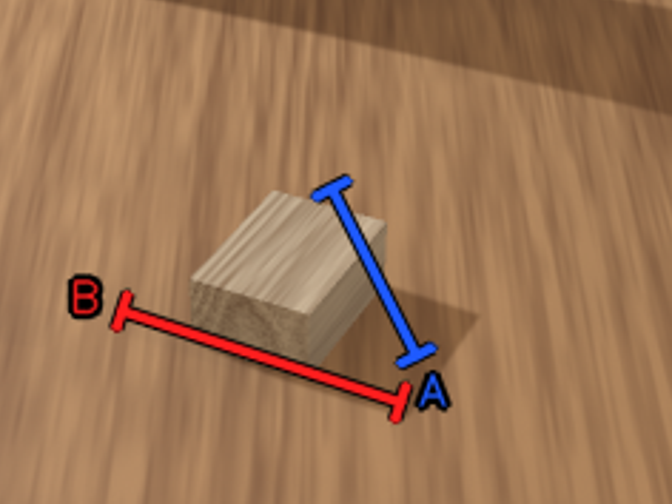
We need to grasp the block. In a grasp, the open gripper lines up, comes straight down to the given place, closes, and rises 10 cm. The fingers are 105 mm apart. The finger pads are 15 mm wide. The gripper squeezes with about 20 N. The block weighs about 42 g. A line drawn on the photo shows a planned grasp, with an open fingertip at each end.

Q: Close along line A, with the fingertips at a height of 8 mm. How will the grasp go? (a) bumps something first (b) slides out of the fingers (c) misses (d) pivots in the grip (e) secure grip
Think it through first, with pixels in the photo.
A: Open fingertips: (331, 188) and (416, 355)
Way in: clear.
The fingers overlap it by 18 mm from their tips.
They meet a corner or a slope.
That's too steep for friction to hold.
Answer: b
